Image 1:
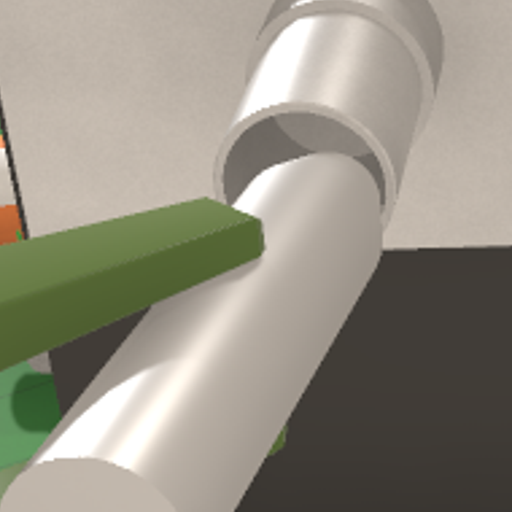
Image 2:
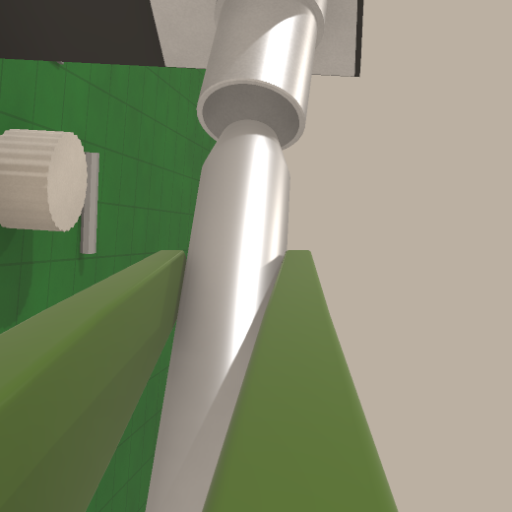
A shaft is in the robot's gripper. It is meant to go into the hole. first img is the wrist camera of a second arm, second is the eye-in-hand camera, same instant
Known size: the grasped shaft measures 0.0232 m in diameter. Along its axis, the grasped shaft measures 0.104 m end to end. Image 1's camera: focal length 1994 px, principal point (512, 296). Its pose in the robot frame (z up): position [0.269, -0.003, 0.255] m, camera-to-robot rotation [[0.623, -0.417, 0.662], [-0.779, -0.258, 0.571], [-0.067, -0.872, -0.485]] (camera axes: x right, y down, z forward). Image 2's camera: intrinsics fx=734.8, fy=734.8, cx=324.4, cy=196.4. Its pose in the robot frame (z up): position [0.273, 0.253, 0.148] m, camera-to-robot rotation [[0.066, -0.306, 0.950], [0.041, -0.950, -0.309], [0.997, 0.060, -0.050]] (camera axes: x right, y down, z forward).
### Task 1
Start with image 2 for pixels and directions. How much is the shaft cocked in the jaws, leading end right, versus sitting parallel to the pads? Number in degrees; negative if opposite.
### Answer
0

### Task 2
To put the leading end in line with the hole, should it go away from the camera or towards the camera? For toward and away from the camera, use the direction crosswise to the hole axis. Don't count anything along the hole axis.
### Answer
towards

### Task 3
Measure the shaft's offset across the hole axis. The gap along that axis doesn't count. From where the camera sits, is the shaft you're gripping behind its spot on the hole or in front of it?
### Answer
Behind

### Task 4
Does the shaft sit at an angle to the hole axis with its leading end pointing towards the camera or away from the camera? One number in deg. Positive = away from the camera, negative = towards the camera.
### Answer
7

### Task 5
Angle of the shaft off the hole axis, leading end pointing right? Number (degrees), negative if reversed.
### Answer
-3

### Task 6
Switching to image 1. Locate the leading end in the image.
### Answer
(332, 197)

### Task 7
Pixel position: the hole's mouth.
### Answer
(304, 187)

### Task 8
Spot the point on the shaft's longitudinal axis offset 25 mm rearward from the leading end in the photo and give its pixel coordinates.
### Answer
(288, 261)

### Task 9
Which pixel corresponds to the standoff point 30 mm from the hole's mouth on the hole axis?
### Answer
(272, 277)

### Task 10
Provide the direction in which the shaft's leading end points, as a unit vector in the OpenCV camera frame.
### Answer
[0.18, -0.42, 0.89]

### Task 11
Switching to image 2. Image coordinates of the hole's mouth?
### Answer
(250, 119)

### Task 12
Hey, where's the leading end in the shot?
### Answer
(249, 141)

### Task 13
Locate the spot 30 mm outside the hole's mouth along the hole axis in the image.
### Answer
(234, 208)

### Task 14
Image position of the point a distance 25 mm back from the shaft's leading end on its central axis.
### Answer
(242, 208)

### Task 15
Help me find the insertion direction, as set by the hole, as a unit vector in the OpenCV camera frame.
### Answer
[0.08, -0.79, 0.60]

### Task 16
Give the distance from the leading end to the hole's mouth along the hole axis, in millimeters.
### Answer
4

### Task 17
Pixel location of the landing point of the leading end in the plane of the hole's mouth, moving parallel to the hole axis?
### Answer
(251, 131)

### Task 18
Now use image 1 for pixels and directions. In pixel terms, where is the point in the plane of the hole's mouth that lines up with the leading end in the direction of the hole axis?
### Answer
(335, 187)

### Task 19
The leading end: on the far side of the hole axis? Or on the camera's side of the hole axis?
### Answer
camera's side
